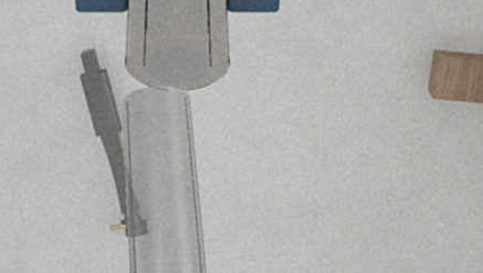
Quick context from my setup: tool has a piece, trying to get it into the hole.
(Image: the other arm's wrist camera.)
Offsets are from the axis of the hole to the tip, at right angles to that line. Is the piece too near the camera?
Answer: Yes
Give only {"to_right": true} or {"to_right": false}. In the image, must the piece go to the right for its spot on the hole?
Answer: {"to_right": true}
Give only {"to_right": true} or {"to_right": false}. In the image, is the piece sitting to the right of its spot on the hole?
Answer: {"to_right": false}
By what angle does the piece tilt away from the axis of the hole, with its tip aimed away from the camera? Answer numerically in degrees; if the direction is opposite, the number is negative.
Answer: -3
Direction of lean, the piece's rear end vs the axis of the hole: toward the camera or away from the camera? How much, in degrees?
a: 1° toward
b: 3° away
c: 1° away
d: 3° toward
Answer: b
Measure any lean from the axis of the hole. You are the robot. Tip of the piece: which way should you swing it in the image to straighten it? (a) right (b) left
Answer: a
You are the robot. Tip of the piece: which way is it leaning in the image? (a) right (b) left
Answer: b
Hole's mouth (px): (177, 65)
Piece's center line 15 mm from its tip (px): (162, 193)
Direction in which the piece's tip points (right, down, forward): [-0.08, -0.82, 0.57]
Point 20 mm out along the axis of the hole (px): (177, 176)
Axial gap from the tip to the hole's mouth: 9.2 mm
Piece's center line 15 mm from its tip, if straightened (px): (154, 192)
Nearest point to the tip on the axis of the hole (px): (177, 114)
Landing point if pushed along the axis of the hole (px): (157, 52)
